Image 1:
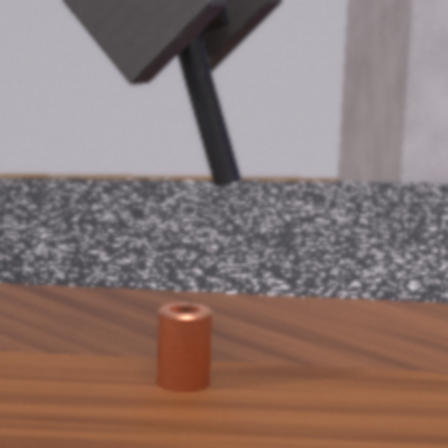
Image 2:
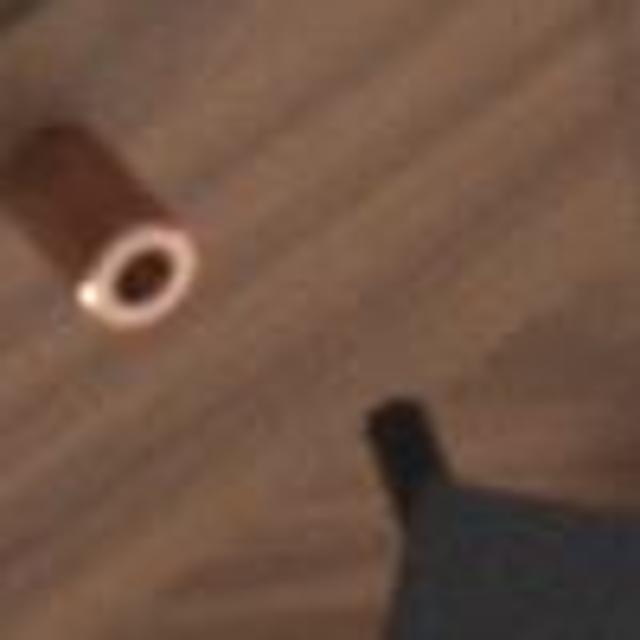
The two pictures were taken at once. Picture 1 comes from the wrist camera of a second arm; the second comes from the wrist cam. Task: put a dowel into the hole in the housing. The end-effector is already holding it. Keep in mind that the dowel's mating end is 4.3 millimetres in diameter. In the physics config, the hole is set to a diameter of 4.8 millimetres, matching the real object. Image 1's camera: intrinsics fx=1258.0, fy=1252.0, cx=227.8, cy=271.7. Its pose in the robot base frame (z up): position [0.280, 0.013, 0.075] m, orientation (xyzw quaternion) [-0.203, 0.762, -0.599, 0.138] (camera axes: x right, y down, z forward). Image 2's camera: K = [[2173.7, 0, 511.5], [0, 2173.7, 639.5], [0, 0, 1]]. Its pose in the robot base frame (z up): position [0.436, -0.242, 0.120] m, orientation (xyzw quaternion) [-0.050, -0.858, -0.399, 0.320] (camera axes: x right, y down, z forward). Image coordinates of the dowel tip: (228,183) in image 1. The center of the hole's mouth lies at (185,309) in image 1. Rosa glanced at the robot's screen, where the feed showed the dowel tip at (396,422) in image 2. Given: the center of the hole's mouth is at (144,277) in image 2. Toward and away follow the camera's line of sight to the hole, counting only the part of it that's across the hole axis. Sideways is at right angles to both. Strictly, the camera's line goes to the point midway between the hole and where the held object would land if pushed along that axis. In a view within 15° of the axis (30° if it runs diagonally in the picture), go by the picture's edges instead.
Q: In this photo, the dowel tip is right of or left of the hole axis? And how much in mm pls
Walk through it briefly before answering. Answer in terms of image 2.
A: Leading end at (396,422), hole at (144,277)
Gap along the axis ≈ 20.5 mm
Pushed straight in, it lands at (224,238)
Its miss has a component of 86.4 px right
Scale that way ≈ 14.99 px/mm
Offset = 86.4 / 14.99 = 5.8 mm
Answer: 5.8 mm right
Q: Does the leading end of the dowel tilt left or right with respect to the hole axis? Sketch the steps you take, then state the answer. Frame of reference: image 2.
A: Leading end at (396,422)
10 mm back along its center line: (439,537)
If it were straight, that would be at (489,522)
The difference has a component of 47.3 px left
At about 16.6 px/mm, that's 47.3 / 16.6 = 2.8 mm
Its back end leans asin(2.8 / 10) = 16° that way, so its leading end points right
Answer: Right
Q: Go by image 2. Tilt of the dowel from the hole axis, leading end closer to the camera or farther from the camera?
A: Farther
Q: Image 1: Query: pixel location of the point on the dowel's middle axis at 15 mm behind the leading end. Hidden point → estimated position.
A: (200,86)
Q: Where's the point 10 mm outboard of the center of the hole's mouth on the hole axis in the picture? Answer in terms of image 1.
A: (186,246)
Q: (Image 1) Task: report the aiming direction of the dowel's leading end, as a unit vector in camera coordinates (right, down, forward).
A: [0.27, 0.96, 0.11]
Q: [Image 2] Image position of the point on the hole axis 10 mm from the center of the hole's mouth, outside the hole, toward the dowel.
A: (223,367)
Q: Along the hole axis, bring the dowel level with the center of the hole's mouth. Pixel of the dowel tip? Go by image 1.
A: (223,313)
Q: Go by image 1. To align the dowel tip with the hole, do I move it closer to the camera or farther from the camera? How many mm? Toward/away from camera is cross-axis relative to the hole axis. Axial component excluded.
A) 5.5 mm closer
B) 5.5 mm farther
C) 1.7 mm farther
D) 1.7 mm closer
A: C
